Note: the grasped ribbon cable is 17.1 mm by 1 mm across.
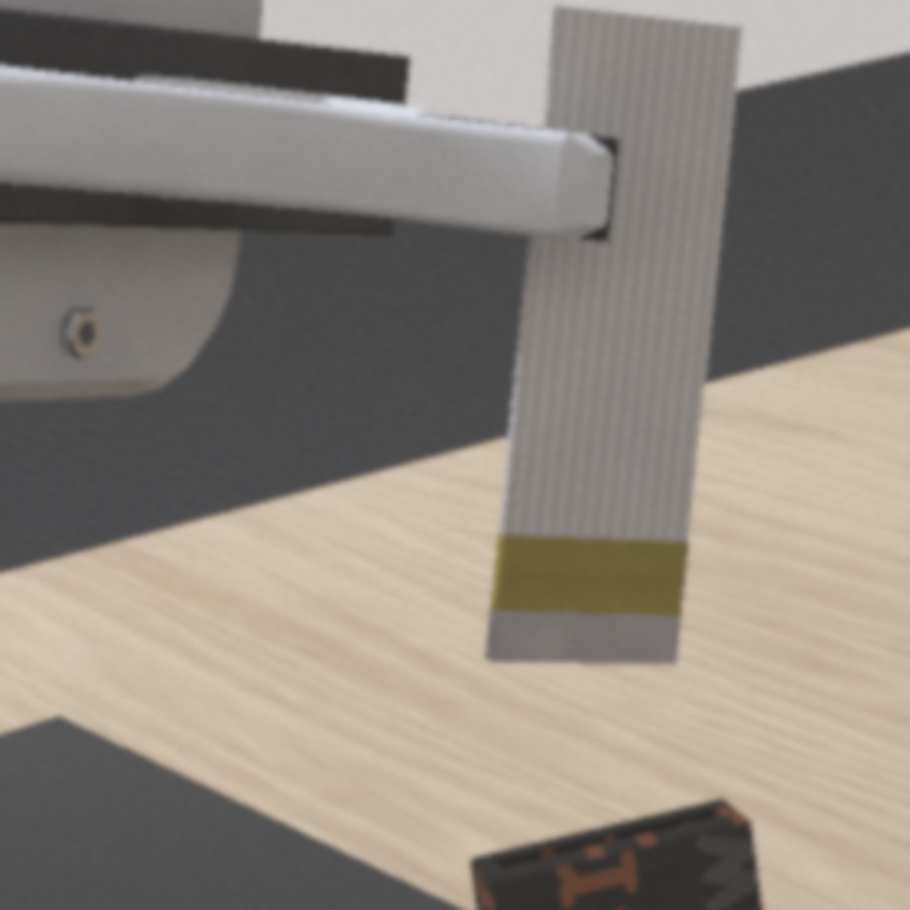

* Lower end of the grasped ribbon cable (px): (581, 662)
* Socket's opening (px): (609, 835)
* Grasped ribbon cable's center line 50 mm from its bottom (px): (647, 33)
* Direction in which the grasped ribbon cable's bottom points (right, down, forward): [-0.10, 0.99, 0.02]
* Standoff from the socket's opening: 12.2 mm
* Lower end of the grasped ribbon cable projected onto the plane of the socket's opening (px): (601, 809)
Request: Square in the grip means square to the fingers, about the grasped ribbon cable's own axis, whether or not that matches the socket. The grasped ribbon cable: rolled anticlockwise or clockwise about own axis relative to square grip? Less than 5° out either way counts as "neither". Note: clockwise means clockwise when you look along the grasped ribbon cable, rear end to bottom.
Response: Clockwise
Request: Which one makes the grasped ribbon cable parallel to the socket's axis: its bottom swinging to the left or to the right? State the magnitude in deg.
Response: Right, 14°
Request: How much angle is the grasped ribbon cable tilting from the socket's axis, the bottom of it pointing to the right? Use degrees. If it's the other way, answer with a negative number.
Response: -14
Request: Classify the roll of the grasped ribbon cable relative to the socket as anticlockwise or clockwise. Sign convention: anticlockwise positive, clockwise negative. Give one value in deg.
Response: 11
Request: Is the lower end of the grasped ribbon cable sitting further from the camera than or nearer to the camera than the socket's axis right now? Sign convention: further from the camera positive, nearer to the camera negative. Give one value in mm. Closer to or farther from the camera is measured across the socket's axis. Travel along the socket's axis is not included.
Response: 5.9
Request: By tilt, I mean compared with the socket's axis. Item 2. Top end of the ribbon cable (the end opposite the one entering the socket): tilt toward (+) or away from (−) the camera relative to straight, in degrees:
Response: -8°
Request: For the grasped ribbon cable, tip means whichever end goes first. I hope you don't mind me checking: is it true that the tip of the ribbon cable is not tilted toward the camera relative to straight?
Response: No
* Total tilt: 16°
